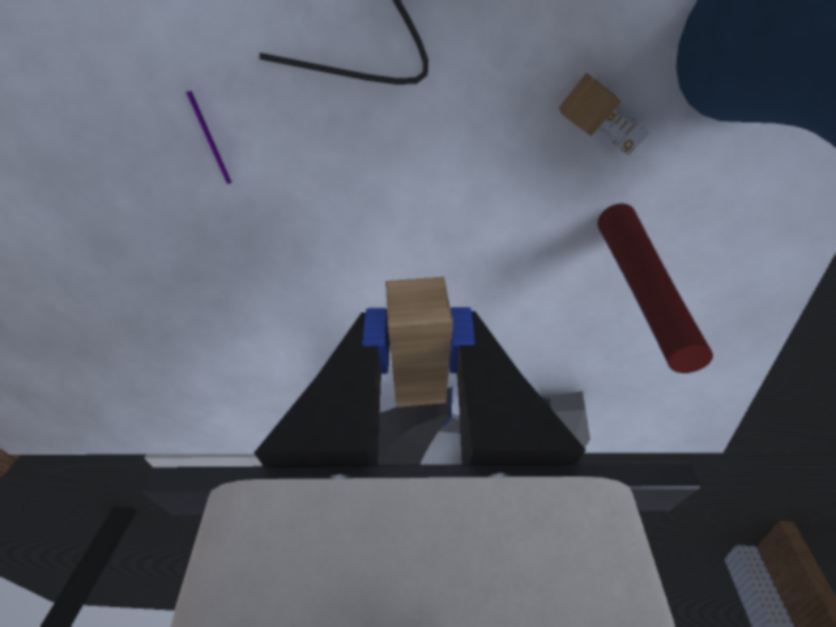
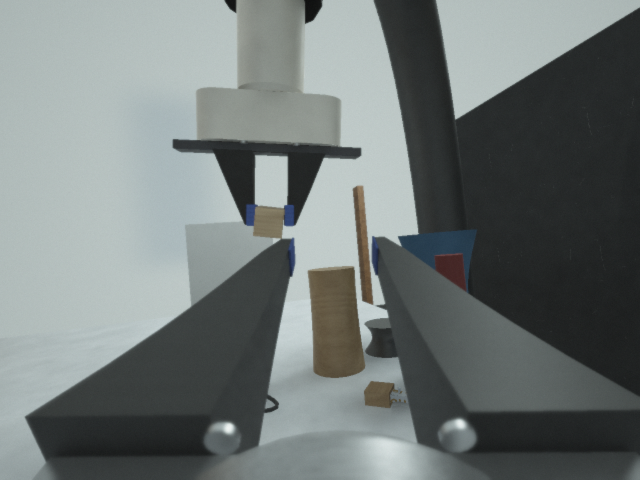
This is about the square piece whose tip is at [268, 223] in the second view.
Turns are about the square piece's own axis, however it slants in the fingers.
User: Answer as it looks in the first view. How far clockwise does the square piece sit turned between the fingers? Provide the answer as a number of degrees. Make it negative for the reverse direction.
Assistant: -5.2
